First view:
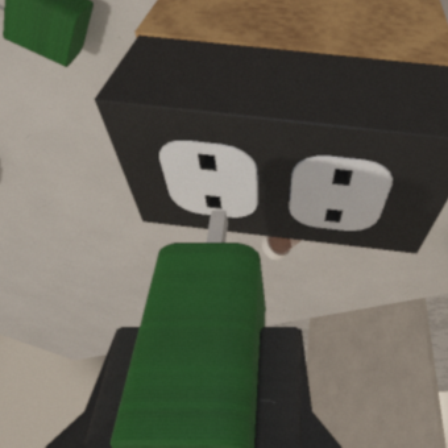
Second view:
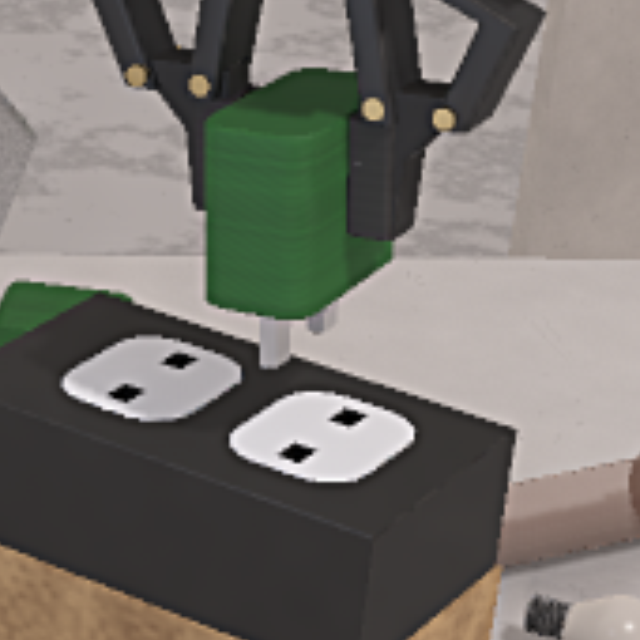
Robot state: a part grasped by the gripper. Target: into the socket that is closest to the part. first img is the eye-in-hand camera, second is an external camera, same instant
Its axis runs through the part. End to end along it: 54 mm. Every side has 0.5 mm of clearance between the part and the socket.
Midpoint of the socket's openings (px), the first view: (210, 183)
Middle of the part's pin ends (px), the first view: (224, 235)
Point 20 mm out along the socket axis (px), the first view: (194, 235)
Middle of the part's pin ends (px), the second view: (298, 345)
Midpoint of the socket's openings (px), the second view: (322, 435)
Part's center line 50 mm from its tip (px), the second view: (302, 119)
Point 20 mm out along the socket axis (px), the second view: (333, 350)
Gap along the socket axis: 18.0 mm
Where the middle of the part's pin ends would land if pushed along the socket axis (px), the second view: (290, 421)
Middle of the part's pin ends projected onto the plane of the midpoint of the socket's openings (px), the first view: (236, 188)

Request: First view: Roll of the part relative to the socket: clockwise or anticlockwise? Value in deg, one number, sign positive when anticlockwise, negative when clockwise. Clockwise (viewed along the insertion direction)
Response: 2.8

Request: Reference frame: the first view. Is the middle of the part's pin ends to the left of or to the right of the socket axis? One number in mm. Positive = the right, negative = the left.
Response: 8.7

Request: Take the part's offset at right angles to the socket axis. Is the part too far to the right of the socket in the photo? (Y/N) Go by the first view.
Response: Y

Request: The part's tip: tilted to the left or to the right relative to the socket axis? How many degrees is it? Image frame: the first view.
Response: Left, 5.7 degrees
